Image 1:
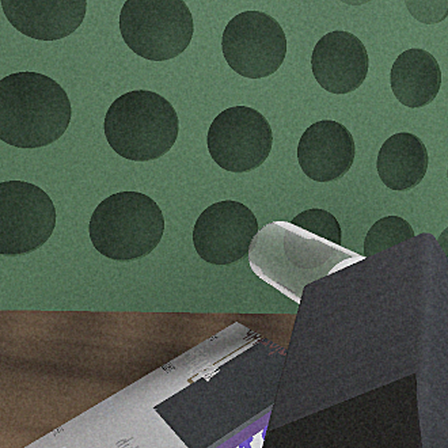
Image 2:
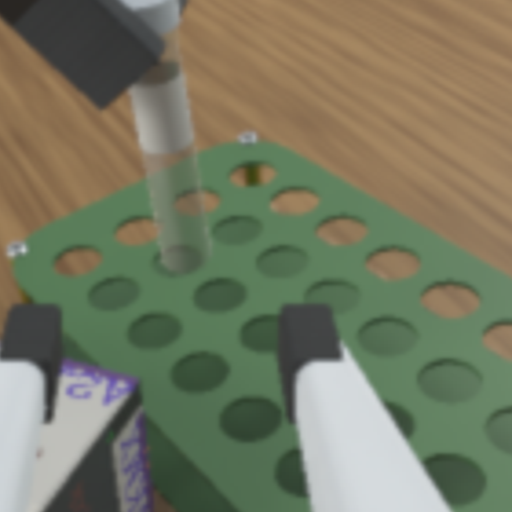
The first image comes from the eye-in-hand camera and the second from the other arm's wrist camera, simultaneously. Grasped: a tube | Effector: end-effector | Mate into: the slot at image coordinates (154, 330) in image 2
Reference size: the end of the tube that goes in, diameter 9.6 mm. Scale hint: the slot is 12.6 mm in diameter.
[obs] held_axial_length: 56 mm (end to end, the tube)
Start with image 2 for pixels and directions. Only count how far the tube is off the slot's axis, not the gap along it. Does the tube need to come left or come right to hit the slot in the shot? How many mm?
Left, 9.5 mm
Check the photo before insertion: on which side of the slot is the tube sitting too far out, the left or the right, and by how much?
The right, 9.5 mm
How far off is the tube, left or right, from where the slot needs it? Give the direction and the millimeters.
9.5 mm right
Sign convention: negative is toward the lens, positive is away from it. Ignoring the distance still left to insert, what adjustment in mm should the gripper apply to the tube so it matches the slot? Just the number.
13.8
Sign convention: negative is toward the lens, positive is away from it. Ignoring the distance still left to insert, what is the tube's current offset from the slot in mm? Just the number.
-13.8
